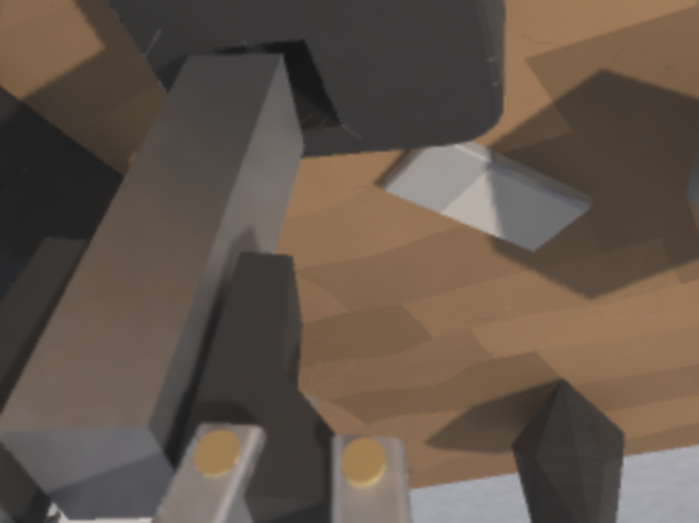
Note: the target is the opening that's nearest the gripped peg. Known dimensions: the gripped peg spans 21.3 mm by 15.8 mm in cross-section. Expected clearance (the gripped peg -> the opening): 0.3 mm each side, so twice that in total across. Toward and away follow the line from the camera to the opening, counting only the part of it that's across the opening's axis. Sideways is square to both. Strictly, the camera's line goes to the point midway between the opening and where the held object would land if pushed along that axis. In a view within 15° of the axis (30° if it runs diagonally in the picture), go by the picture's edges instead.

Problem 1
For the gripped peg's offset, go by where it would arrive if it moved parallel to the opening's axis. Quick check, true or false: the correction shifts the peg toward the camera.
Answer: True
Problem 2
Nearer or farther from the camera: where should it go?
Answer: nearer
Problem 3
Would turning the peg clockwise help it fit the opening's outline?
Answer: No.
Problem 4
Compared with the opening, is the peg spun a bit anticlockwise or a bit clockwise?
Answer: clockwise
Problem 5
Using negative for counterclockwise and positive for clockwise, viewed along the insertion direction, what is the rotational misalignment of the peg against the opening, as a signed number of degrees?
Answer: +7°
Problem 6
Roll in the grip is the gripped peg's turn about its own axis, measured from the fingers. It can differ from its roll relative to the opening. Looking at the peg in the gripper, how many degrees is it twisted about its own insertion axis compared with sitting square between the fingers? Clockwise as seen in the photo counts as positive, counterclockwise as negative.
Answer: -7°
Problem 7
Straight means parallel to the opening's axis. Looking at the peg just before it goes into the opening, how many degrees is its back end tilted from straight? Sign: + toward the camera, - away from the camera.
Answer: +6°
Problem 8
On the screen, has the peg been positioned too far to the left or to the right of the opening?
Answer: It has been positioned too far to the left.
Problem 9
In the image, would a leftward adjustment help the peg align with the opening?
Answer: No
